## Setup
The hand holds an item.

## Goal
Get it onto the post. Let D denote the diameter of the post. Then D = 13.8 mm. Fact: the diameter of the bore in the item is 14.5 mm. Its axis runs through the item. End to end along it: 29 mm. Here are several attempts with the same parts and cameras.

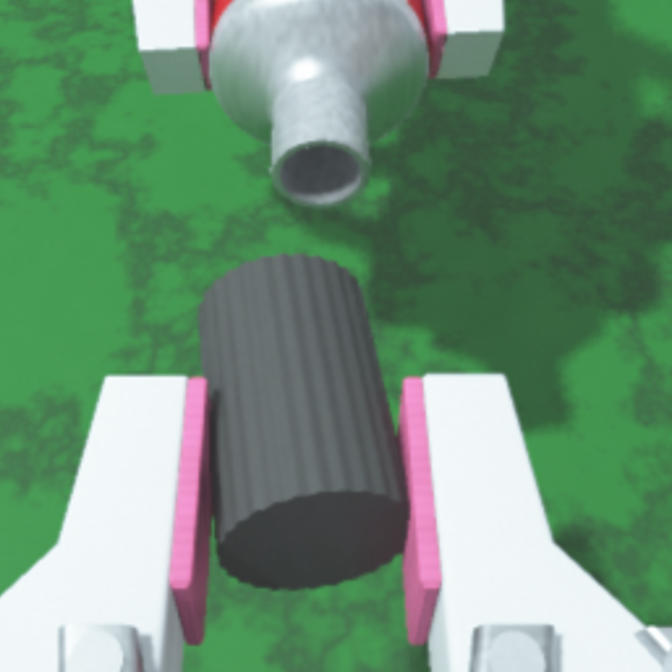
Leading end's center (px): (281, 308)
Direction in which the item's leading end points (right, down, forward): [-0.14, -0.64, 0.76]

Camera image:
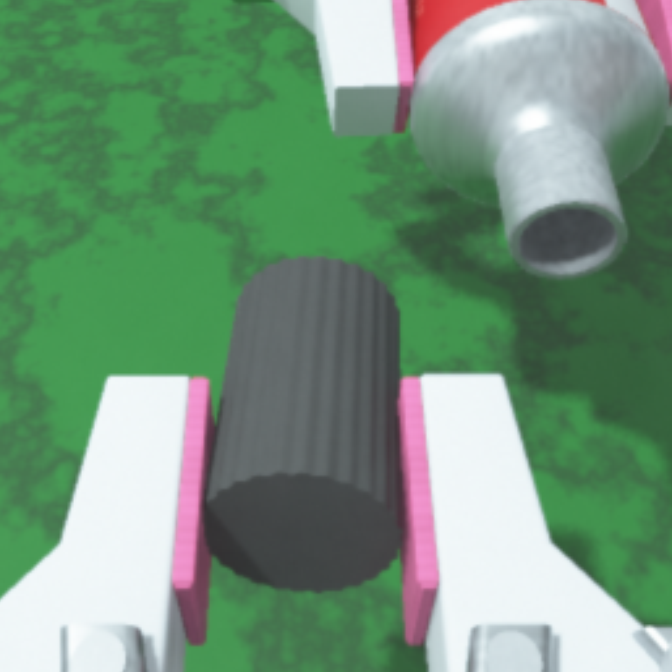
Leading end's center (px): (317, 316)
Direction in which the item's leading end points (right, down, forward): [0.07, -0.56, 0.83]

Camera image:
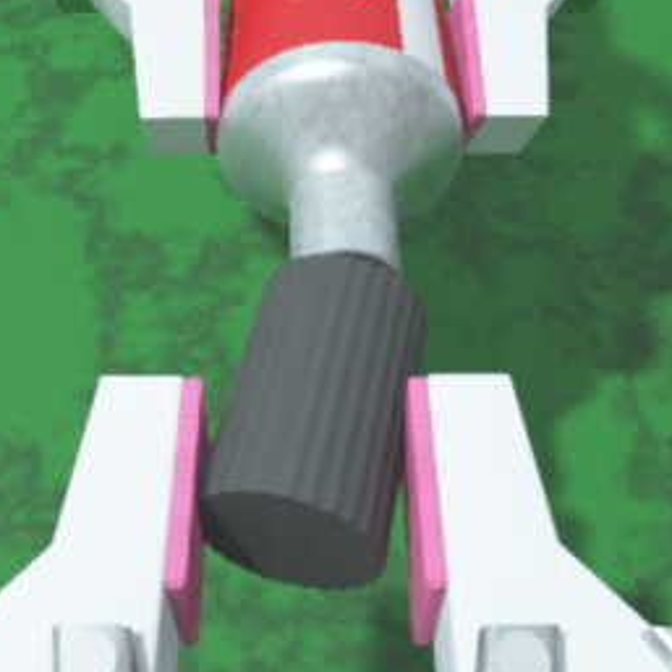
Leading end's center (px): (345, 307)
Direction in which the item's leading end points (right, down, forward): [0.23, -0.65, 0.72]

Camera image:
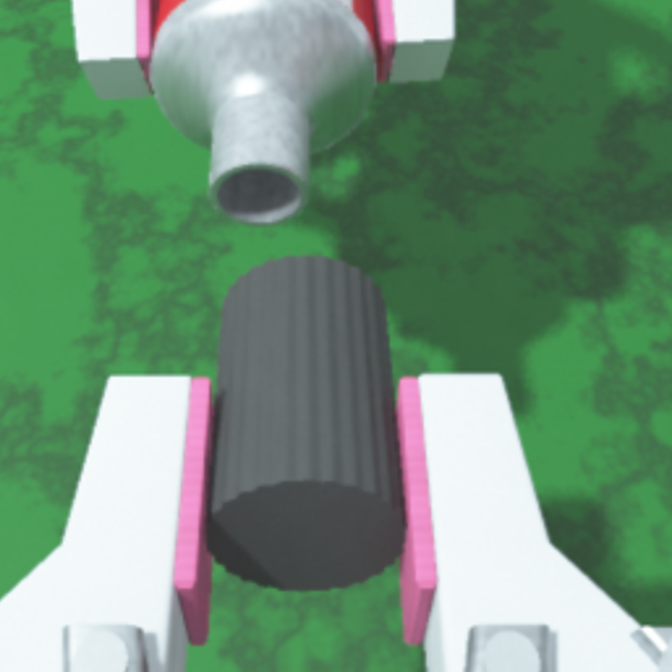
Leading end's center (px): (304, 313)
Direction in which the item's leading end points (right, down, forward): [-0.01, -0.58, 0.81]

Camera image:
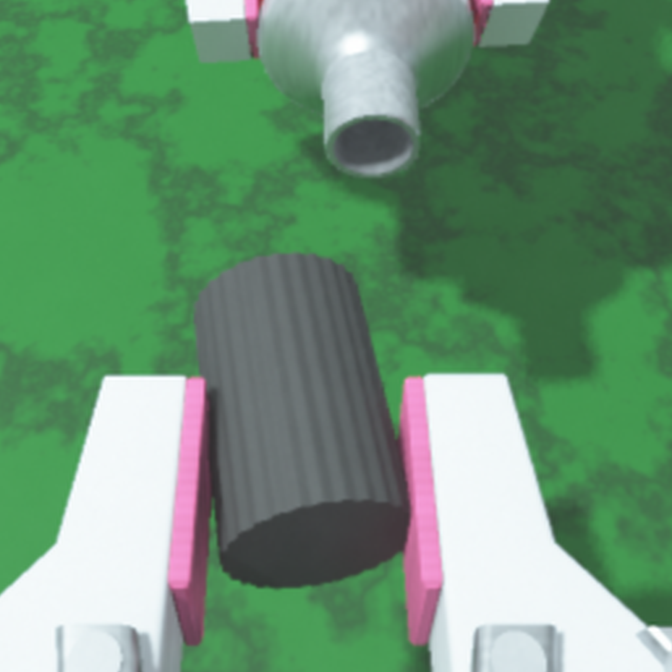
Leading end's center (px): (276, 304)
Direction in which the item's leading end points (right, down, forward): [-0.17, -0.68, 0.71]

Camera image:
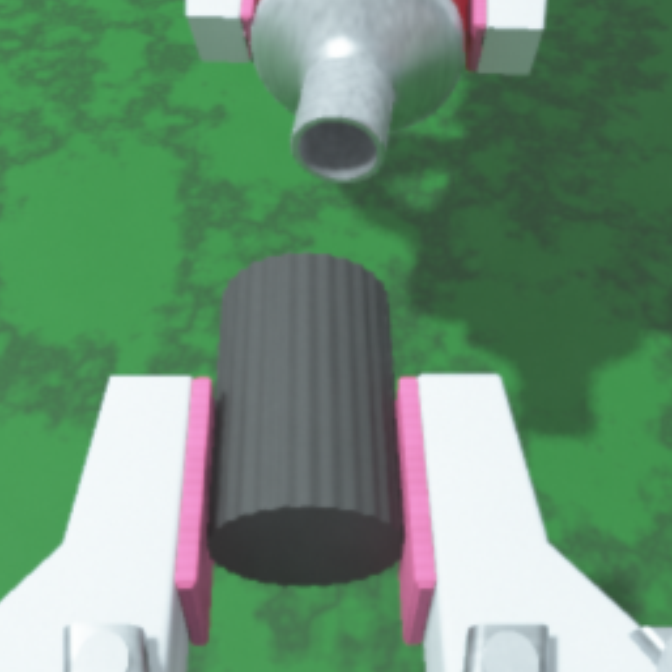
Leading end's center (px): (305, 302)
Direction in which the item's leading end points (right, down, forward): [0.00, -0.69, 0.72]

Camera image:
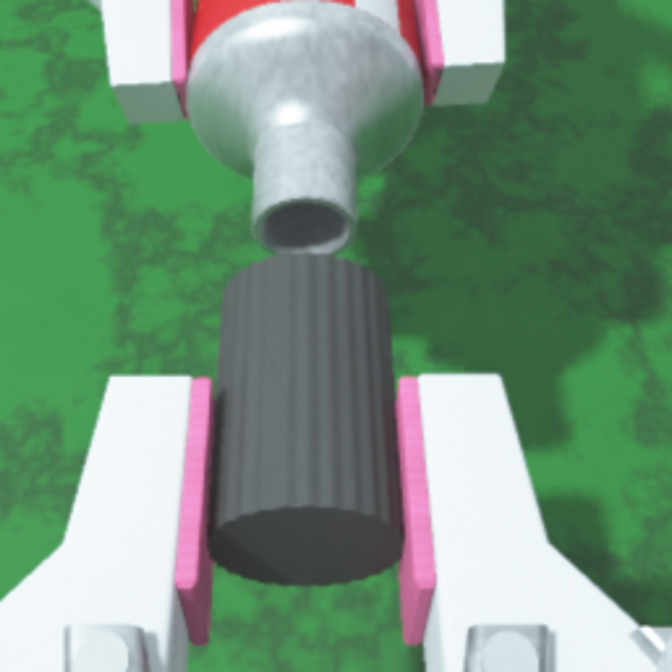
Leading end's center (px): (305, 302)
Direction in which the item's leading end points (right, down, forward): [0.00, -0.69, 0.72]

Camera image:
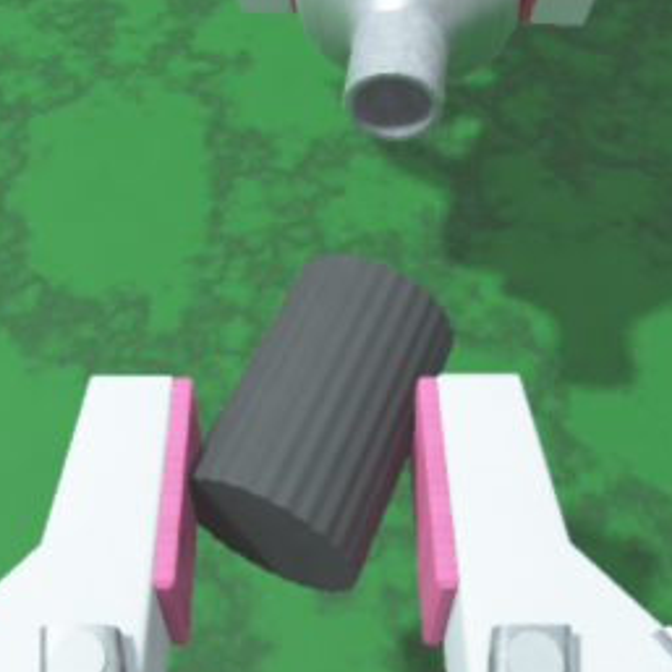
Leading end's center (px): (374, 310)
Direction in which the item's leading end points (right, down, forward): [0.42, -0.65, 0.63]
